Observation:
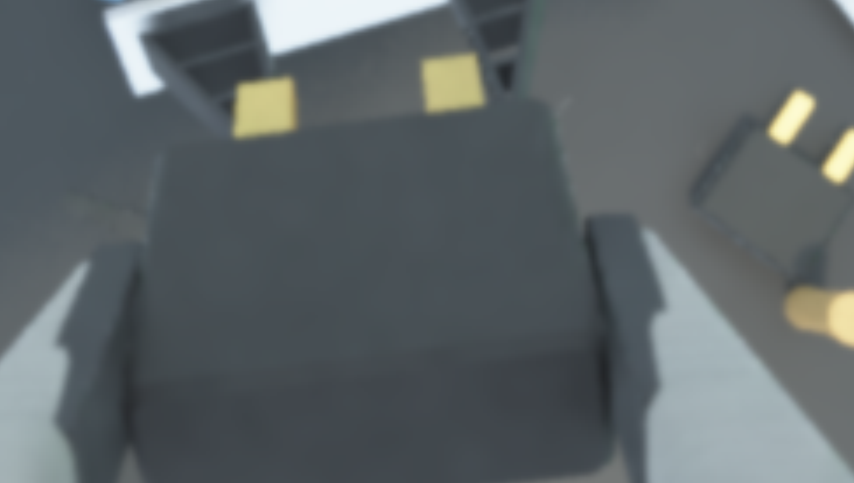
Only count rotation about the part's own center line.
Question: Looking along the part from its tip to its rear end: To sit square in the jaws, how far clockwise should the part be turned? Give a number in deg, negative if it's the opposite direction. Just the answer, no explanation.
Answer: -4
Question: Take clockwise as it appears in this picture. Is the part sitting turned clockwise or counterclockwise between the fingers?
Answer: counterclockwise
